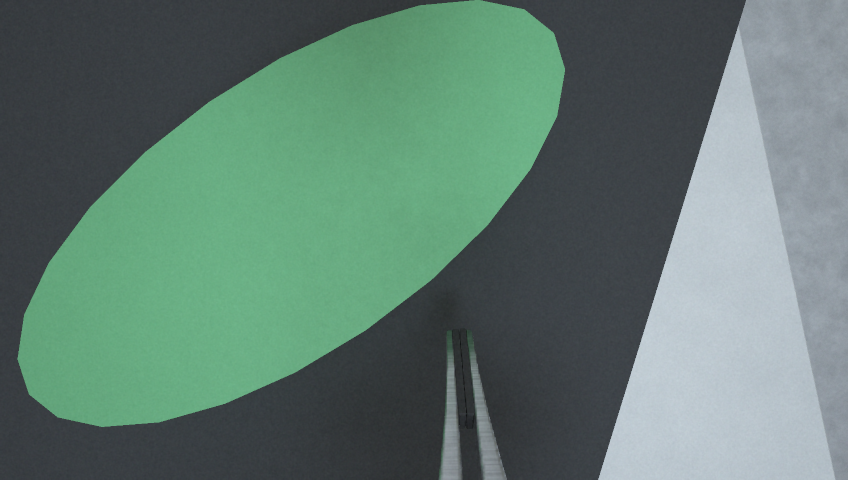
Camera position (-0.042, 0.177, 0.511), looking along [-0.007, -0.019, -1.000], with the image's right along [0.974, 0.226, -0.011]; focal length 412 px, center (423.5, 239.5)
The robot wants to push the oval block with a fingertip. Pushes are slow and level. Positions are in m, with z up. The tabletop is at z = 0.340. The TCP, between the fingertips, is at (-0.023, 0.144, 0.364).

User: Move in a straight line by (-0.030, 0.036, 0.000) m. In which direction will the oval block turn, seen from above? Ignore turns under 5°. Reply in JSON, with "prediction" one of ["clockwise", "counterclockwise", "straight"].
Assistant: {"prediction": "counterclockwise"}
